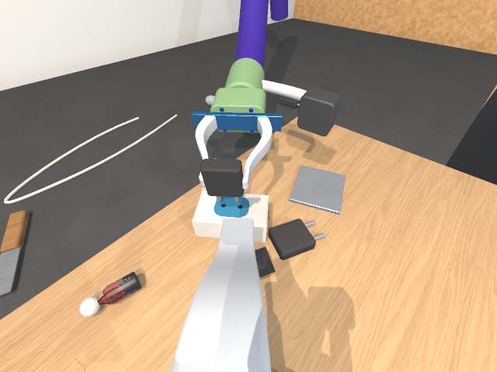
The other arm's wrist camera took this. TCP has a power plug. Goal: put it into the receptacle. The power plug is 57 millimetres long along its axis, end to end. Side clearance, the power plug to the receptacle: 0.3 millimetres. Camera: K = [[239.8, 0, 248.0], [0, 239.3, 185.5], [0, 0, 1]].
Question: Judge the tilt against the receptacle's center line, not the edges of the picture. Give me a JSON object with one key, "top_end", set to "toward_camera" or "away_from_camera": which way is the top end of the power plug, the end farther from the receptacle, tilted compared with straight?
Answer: {"top_end": "toward_camera"}

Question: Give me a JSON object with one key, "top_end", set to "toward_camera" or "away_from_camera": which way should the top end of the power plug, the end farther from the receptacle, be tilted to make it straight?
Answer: {"top_end": "away_from_camera"}

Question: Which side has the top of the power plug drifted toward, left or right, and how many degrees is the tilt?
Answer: Left, 3°

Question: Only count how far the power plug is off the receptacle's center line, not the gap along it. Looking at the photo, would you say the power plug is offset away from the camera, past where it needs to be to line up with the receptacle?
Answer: No

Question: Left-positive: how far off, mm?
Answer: 3.6 mm

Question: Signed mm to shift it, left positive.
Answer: -3.6 mm
